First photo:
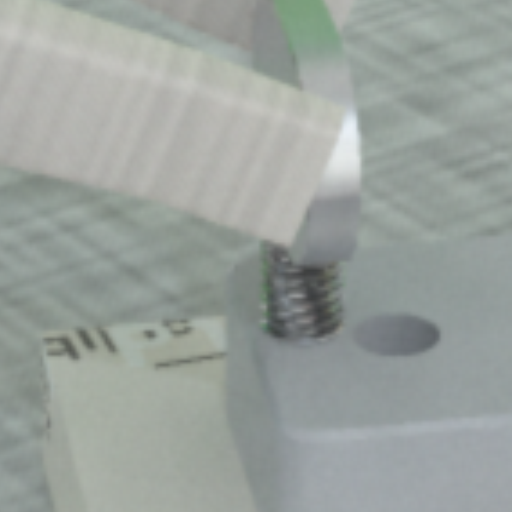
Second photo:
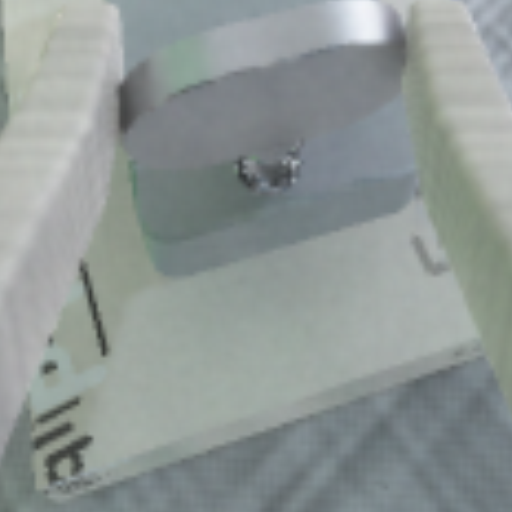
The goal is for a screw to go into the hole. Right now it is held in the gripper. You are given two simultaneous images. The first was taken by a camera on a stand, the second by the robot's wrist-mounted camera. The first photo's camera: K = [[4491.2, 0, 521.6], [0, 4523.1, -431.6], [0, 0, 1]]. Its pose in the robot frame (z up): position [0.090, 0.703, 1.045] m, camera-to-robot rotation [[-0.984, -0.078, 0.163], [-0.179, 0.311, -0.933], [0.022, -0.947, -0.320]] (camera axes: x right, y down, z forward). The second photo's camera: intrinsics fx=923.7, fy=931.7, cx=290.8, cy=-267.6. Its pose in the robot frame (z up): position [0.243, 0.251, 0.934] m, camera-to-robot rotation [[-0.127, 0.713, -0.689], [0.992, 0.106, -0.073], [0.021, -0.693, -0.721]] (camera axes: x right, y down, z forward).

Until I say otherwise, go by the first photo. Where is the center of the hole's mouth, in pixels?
(396, 334)
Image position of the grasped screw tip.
(302, 327)
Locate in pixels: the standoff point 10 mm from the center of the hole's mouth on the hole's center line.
(397, 257)
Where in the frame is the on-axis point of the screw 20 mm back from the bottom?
(303, 172)
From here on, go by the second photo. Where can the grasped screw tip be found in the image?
(268, 162)
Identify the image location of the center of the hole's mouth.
(272, 88)
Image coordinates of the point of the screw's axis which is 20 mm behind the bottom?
(269, 107)
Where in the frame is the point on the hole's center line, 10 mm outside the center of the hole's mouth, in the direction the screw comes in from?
(272, 59)
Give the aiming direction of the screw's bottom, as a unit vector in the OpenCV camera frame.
[-0.02, 0.69, 0.72]
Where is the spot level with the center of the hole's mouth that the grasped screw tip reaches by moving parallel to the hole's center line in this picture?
(268, 162)
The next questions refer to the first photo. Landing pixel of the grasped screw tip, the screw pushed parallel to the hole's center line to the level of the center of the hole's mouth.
(302, 328)
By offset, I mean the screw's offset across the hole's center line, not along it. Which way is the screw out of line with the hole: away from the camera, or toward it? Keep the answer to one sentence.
It is out of line away from the camera.
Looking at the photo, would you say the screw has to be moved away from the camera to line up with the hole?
No
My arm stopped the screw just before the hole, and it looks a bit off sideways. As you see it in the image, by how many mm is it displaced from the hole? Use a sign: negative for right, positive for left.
+11 mm
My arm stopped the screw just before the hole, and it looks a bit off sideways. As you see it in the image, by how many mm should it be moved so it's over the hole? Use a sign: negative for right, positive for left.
-11 mm
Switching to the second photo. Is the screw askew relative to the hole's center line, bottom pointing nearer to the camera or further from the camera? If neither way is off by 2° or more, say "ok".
ok
